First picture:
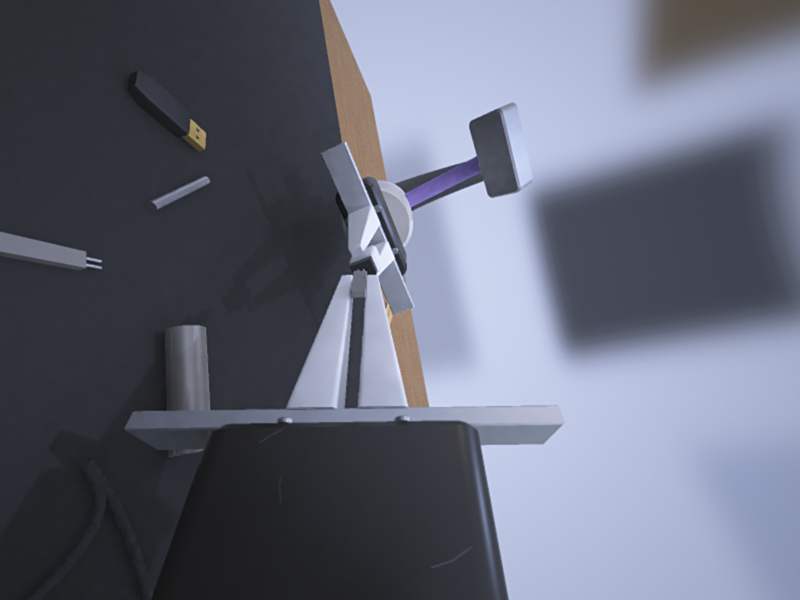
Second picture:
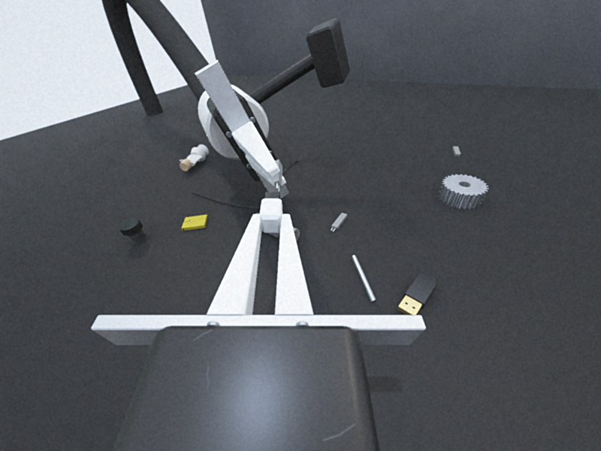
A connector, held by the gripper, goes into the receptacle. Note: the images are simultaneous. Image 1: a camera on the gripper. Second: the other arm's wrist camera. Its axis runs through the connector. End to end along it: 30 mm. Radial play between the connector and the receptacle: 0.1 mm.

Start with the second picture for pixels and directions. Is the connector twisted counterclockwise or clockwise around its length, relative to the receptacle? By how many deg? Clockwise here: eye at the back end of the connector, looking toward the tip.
Hard to tell from this view: probably between 33 deg clockwise and 3 deg counterclockwise. I'd look again from closer, or from another side.
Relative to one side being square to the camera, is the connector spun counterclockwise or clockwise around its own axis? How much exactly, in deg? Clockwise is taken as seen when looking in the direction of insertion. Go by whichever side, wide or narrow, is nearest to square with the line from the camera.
Hard to tell from this view: probably between 57 deg clockwise and 2 deg clockwise. I'd look again from closer, or from another side.
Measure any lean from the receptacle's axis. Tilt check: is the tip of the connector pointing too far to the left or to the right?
right
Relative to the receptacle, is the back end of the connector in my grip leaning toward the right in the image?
No
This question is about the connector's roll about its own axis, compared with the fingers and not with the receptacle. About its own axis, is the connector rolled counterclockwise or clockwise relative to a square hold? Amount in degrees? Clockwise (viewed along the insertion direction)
Can't tell exactly from this view: somewhere between 15 deg clockwise and 20 deg counterclockwise. A closer look or another angle would help.
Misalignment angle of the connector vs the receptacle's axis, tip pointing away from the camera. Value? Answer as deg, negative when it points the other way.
4
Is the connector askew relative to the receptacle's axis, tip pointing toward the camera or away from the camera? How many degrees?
Away, 4 deg
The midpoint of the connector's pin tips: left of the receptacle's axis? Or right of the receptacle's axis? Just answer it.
Right
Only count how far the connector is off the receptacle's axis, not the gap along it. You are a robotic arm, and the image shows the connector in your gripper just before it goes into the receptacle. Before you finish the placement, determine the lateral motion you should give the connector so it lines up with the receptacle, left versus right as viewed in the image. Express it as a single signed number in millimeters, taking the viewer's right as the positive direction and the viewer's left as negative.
-3 mm
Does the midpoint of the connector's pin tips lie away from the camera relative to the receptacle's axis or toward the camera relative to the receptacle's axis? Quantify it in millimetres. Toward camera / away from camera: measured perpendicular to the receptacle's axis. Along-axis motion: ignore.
Toward, 1 mm
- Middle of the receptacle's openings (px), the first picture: (363, 270)
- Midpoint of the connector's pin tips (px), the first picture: (361, 270)
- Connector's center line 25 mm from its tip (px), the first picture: (358, 289)
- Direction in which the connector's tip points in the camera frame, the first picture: [-0.05, -0.42, 0.91]
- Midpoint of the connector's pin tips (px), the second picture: (277, 190)
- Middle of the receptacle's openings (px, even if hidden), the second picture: (273, 199)
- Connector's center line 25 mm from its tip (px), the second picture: (278, 167)
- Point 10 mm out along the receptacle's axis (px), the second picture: (274, 189)
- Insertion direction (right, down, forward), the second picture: [0.00, 0.73, -0.68]
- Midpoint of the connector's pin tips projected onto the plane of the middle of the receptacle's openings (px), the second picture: (277, 198)
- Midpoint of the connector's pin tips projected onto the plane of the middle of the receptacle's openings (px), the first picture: (362, 265)
